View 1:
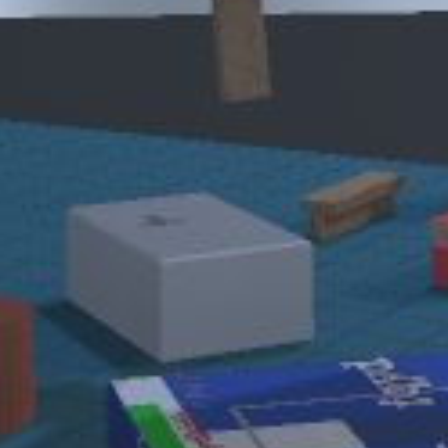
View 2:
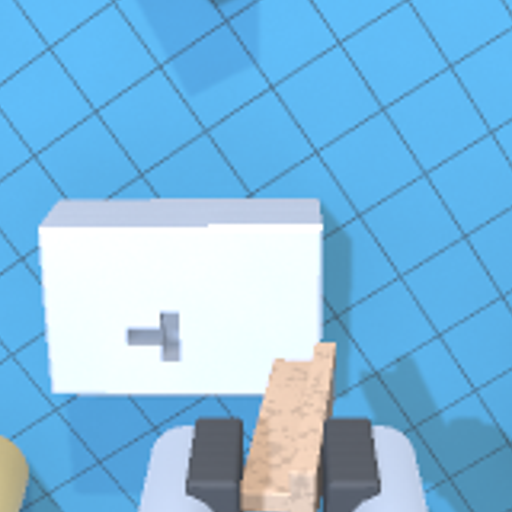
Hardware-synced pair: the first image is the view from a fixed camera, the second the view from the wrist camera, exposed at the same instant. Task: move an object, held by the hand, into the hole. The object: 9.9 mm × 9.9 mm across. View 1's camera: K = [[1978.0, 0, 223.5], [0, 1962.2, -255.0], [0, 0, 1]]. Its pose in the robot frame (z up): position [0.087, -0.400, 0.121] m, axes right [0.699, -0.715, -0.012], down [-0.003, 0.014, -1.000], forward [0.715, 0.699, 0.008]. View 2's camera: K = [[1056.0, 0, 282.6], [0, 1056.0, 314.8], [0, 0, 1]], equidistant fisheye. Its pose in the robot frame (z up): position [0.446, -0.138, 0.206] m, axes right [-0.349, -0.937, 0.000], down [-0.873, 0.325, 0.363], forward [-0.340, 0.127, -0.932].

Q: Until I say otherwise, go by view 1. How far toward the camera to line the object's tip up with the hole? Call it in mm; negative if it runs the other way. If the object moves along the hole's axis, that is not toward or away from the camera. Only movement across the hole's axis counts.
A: -23
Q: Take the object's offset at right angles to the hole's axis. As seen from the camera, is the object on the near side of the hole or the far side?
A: near
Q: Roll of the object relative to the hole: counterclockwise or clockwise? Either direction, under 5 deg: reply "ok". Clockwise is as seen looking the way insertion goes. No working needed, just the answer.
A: ok
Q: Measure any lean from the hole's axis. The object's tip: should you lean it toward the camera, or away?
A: away
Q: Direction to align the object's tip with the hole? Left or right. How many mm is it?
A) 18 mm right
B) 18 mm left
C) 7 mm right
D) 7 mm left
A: B
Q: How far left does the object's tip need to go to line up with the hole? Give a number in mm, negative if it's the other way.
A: +18
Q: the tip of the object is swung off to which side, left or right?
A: right
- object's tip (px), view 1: x=239, y=98
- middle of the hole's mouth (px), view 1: x=155, y=220
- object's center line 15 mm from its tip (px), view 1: x=232, y=26
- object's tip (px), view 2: x=304, y=368
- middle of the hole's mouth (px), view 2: x=153, y=336
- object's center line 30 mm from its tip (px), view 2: x=284, y=466
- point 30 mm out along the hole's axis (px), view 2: x=132, y=405
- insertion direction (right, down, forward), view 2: [0.00, -0.36, 0.93]
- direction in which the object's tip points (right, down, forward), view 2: [0.11, -0.40, 0.91]
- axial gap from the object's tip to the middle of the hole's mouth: 30 mm
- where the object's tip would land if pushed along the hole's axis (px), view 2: x=301, y=302
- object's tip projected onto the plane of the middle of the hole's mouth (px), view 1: x=240, y=244
